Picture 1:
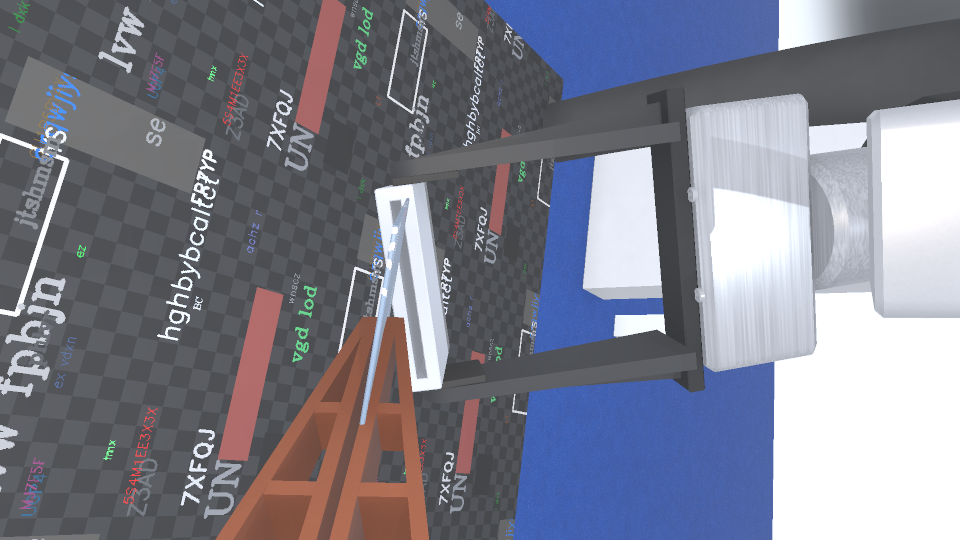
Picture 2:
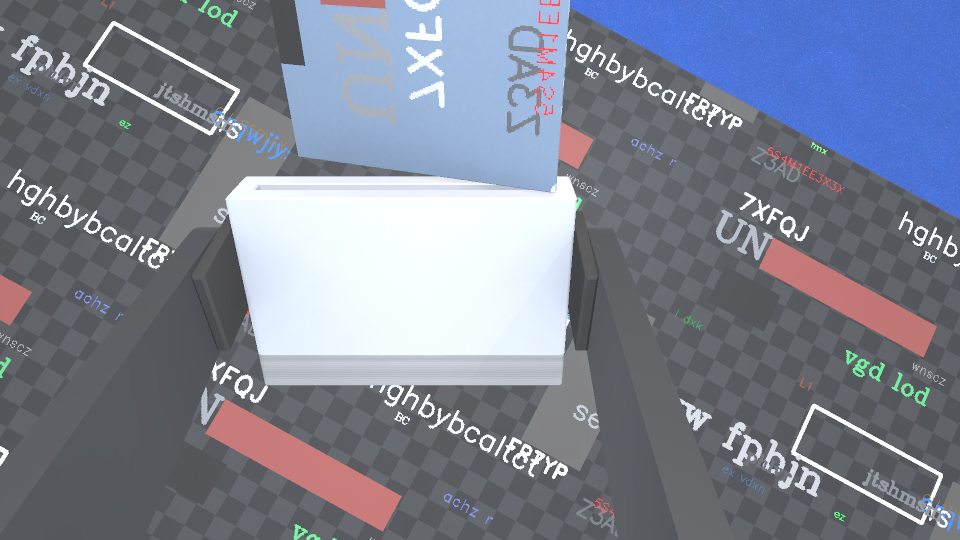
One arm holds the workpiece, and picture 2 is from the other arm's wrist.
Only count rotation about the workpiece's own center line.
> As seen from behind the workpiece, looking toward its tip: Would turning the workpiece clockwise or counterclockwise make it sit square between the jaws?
counterclockwise
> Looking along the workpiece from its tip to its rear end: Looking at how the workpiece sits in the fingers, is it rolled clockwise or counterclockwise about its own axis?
counterclockwise
